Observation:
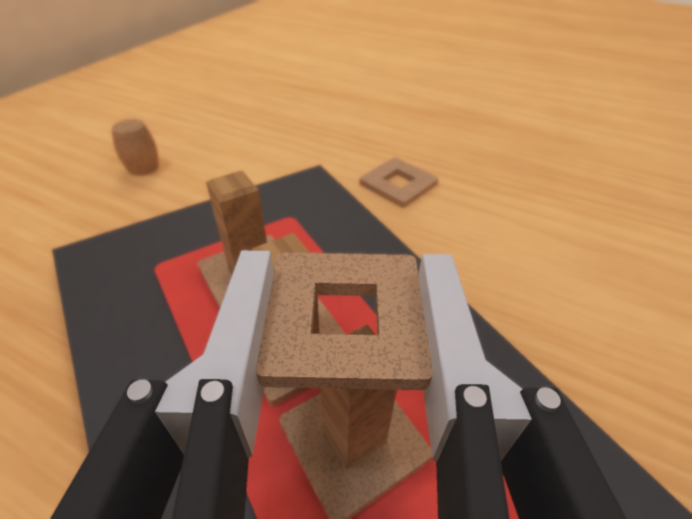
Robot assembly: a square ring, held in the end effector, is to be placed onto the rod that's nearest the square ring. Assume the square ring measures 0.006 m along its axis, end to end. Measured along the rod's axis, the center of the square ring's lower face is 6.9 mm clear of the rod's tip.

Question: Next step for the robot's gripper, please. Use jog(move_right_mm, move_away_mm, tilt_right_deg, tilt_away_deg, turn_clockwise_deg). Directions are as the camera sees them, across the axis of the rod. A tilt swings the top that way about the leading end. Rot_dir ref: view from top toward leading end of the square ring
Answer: jog(4.5, -6.8, 0, 0, -33)
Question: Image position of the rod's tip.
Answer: (359,353)
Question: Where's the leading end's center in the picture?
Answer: (345,319)
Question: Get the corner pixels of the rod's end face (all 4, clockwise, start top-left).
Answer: (327,347), (365,327), (392,360), (352,383)
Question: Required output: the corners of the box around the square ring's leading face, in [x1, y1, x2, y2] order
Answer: [257, 264, 430, 391]
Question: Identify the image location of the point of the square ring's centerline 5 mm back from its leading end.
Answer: (345,308)
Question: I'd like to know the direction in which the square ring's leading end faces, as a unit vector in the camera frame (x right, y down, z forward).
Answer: [-0.01, 0.71, 0.70]
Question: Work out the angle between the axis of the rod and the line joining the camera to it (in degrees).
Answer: 32.9
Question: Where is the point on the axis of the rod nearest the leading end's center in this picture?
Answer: (360,340)
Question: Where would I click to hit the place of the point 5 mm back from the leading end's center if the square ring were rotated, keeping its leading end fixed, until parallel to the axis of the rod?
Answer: (345,308)
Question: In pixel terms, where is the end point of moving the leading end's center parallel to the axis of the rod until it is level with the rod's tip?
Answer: (344,333)
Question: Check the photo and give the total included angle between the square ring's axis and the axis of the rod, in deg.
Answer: 0.0
